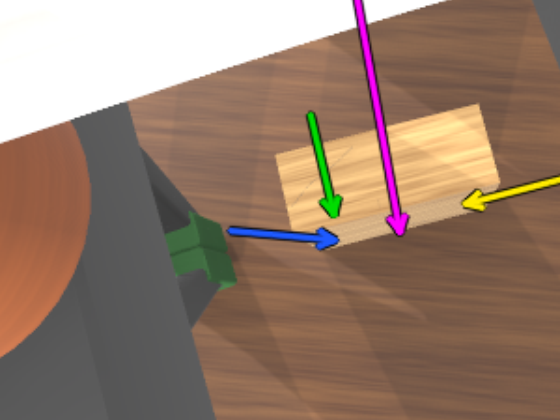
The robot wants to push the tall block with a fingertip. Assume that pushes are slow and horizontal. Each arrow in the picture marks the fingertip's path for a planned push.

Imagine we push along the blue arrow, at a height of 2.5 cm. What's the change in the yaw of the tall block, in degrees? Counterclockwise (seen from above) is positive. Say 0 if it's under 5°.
11

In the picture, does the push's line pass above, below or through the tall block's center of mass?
Below it

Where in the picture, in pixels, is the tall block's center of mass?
[391, 184]

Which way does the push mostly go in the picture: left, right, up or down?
right

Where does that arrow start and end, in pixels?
From [230, 230] to [334, 240]
